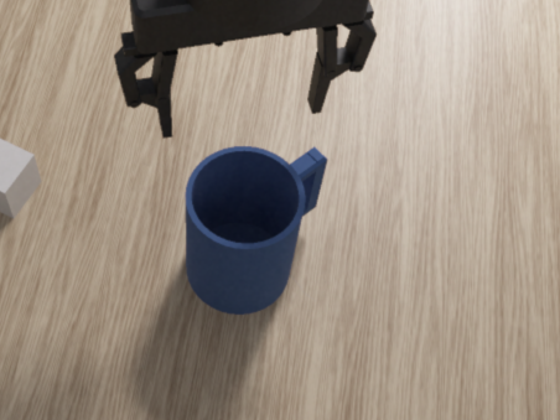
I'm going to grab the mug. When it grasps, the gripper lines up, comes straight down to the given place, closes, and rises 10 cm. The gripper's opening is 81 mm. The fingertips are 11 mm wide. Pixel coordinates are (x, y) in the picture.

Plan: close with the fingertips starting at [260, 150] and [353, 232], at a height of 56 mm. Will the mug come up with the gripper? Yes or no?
Yes
